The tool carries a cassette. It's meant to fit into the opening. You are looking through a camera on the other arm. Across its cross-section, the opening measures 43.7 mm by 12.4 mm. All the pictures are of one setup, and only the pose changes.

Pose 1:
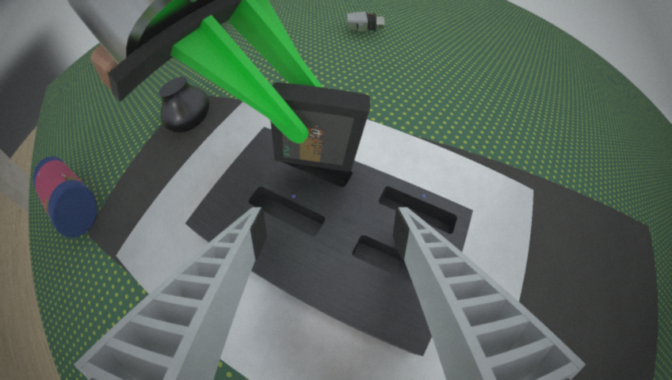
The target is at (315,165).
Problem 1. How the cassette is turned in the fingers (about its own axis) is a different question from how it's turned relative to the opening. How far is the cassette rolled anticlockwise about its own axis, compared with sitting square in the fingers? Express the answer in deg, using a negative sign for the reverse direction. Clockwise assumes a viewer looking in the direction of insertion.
22

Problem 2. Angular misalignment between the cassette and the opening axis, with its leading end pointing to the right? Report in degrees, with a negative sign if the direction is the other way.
-8
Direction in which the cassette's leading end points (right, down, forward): [-0.11, 0.50, 0.86]
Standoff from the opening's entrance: 7.4 mm

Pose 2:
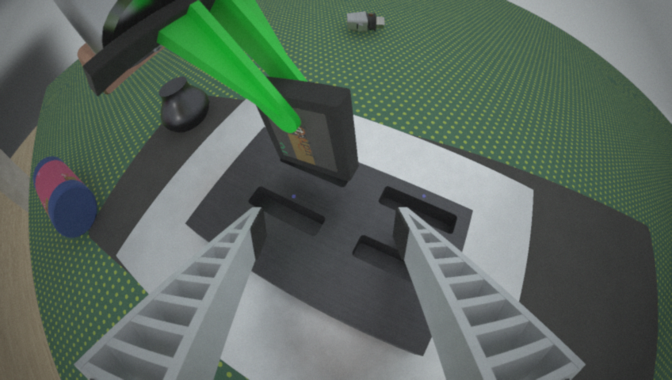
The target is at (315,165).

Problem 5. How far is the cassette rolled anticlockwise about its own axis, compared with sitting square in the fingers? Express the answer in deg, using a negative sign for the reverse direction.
0

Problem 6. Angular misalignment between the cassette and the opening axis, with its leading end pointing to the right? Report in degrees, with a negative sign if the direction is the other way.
6
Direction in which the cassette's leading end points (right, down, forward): [0.15, 0.54, 0.82]
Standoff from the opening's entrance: 15.2 mm

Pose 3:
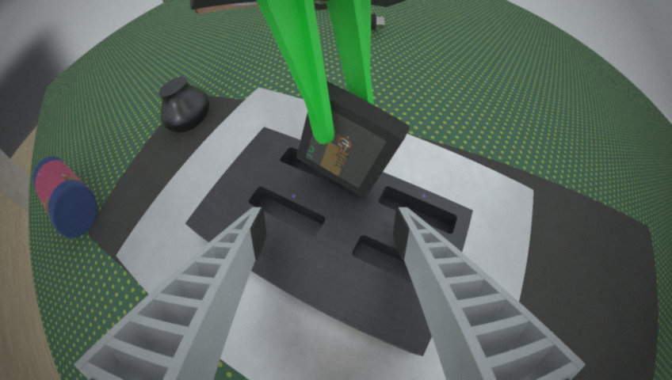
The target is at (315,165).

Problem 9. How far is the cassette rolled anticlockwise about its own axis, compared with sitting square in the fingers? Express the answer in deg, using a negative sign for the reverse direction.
27

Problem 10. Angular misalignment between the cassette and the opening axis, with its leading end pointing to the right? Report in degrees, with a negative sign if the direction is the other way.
-17
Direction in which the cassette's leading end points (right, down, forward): [-0.25, 0.54, 0.81]
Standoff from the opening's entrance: 6.1 mm

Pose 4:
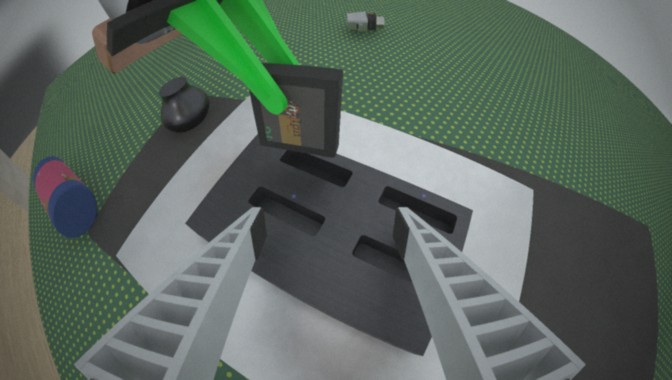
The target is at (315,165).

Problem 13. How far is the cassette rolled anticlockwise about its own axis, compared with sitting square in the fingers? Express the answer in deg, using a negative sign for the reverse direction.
15

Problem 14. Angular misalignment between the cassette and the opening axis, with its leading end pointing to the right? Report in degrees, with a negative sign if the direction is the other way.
-5
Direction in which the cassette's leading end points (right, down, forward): [-0.02, 0.62, 0.79]
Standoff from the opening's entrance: 14.2 mm

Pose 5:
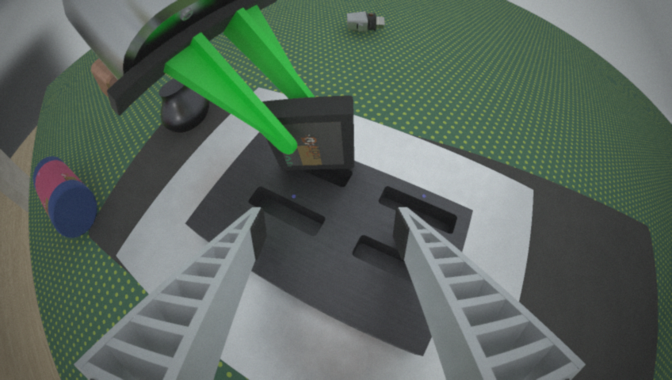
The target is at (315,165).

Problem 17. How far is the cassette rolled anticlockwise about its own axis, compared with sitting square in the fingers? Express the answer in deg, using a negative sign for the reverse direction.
26

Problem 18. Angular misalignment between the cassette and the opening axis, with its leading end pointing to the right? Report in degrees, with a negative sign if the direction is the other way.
3
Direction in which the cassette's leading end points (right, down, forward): [0.09, 0.44, 0.89]
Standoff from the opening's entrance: 1.5 mm

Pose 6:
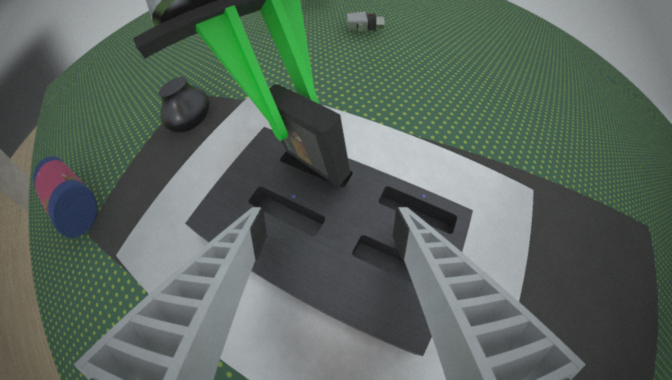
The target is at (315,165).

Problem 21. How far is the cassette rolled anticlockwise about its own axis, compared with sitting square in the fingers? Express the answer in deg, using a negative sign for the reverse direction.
13

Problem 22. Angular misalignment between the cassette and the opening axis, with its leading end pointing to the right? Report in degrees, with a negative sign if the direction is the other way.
7
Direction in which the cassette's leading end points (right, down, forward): [0.15, 0.46, 0.88]
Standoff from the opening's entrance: 2.4 mm

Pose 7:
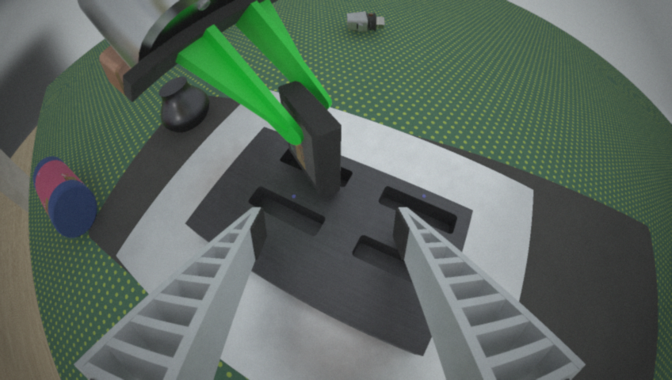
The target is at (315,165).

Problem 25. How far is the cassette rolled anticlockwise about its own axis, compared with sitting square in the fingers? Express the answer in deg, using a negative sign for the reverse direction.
-32

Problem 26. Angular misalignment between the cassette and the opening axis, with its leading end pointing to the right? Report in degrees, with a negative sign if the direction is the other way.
-2
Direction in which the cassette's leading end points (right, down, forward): [0.02, 0.57, 0.82]
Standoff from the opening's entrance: 1.1 mm

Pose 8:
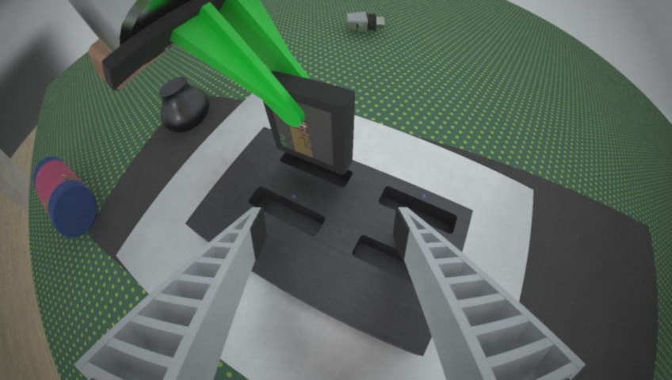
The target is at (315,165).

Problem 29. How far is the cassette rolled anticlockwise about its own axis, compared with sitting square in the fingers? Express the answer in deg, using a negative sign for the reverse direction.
0

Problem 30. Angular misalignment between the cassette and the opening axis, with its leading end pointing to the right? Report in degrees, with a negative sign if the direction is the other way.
0
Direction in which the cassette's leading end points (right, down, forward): [0.04, 0.52, 0.85]
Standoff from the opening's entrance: 11.3 mm
